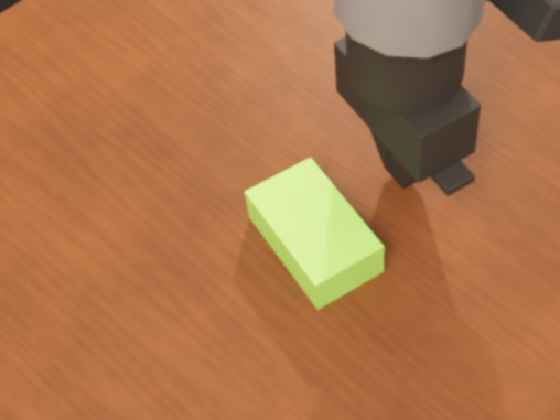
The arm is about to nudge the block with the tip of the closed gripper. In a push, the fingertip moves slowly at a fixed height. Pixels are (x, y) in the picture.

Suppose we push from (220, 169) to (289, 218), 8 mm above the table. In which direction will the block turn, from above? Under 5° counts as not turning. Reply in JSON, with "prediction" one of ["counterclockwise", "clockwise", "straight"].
{"prediction": "straight"}

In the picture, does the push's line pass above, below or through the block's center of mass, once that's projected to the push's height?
Through it

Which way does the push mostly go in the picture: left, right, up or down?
right
